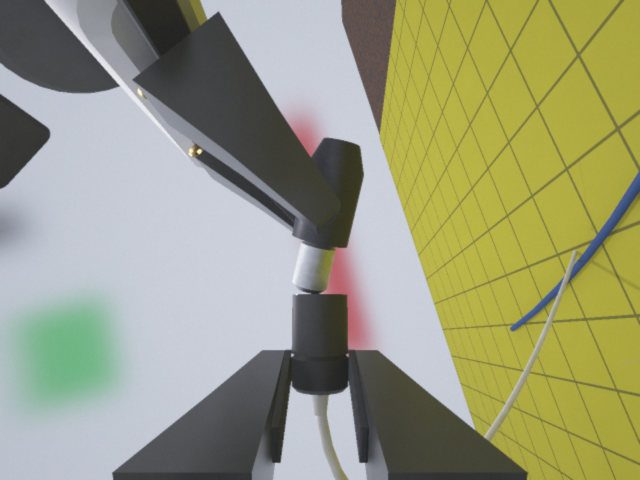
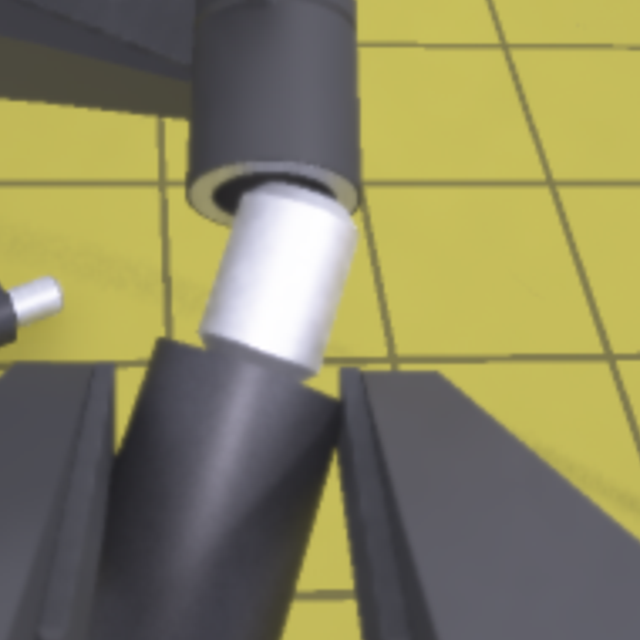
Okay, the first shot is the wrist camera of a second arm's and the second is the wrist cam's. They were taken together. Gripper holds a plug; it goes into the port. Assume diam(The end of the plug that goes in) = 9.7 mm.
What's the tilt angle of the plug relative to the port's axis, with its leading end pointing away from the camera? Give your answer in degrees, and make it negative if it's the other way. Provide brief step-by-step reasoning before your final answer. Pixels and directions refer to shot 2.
If it were straight, the plug would be seen about 66° from end-on
It's seen about 78° from end-on
Its back end leans 78 - 66 = 12° further from the camera, so its leading end points nearer to the camera
=> -12

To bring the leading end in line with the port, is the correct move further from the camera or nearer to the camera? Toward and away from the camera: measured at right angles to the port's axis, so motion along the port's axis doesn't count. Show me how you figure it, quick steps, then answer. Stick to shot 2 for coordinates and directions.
Shot 2: leading end at (305, 198), port at (273, 198)
Shot 1: leading end at (308, 289), port at (320, 294)
Let g be the gap along the axis, d the offset away from shot 2's camera, and s the offset to the right in shot 2
s ≈ 2.6 mm
In shot 2 it looks 0.0 mm out along the axis: 0.91 g + 0.41 d - 0.01 s = 0.0
In shot 1 it looks -3.1 mm across the axis (right is positive): 1.0 d - 0.04 s = -3.1
Solving: g = 1.4 mm, d = -3.0 mm
=> Further

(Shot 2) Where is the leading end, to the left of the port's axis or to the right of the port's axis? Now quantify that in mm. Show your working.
Leading end at (305, 198), port at (273, 198)
Gap along the axis ≈ 1.4 mm
Pushed straight in, it lands at (305, 182)
Its miss has a component of 32.1 px to the right
Scale that way ≈ 12.22 px/mm
Offset = 32.1 / 12.22 = 2.6 mm
=> Right, 2.6 mm
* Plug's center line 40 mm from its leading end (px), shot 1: (341, 144)
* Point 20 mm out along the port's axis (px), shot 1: (320, 221)
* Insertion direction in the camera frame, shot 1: [0.00, 0.98, -0.17]
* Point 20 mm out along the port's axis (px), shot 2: (270, 448)
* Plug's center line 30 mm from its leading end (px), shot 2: (181, 592)
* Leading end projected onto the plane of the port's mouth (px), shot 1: (308, 294)

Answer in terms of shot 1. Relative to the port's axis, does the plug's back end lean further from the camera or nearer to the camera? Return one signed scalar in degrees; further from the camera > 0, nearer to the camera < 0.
-17

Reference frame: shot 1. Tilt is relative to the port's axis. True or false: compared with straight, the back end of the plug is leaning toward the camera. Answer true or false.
true
